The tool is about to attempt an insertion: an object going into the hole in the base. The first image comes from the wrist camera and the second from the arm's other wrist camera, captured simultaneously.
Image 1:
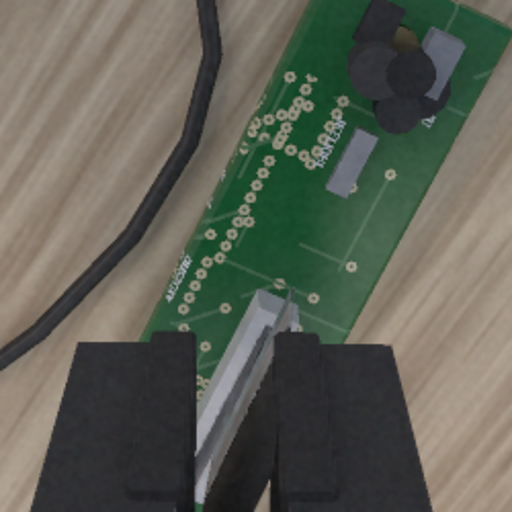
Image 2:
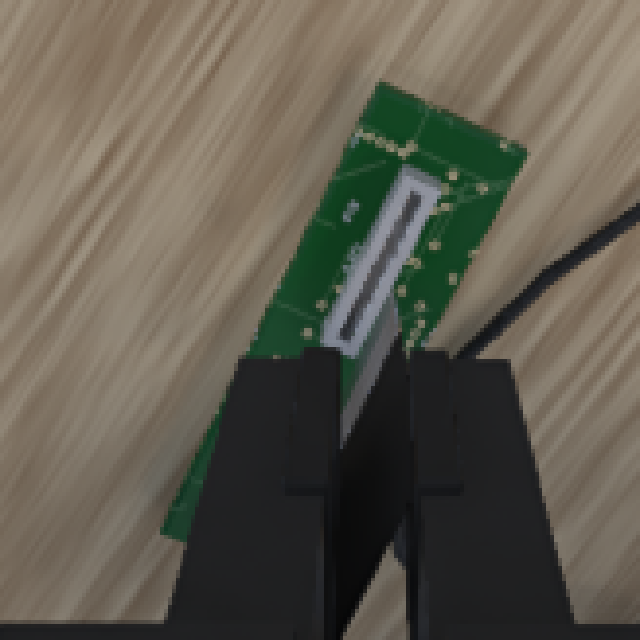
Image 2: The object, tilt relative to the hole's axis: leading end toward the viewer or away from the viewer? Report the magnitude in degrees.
Toward, 3°

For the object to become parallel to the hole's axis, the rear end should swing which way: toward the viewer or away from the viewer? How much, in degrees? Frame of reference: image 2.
Toward, 3°

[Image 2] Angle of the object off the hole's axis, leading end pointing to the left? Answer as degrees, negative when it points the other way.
+5

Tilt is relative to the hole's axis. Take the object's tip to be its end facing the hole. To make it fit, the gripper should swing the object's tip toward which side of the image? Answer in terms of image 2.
Right

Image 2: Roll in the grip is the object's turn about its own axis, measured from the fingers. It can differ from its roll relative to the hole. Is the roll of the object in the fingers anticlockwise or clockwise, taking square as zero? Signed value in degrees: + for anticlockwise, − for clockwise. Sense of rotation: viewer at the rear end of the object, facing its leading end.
-22

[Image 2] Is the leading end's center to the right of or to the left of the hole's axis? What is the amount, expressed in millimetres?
Left, 3 mm

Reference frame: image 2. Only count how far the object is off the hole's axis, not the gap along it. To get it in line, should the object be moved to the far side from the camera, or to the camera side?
To the camera side, 11 mm.

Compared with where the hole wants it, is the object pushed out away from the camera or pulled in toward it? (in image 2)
Pushed out

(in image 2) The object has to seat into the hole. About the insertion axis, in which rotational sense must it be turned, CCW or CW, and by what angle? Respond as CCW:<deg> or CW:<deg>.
CW:2

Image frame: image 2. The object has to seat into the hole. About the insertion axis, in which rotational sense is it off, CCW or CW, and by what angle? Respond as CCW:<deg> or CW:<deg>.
CCW:2
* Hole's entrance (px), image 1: x=230, y=408
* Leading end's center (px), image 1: x=253, y=371
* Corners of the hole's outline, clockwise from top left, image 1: x=265, y=325, x=278, y=331, x=195, y=487, x=183, y=482
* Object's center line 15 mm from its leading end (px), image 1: x=242, y=442
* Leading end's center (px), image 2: x=358, y=363
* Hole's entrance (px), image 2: x=379, y=268
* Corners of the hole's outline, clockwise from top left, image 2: x=411, y=192, x=423, y=197, x=348, y=342, x=337, y=338
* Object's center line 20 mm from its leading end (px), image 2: x=368, y=461
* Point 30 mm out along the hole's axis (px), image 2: x=378, y=384
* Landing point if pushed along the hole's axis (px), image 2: x=359, y=334
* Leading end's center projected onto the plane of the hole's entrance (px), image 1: x=253, y=335
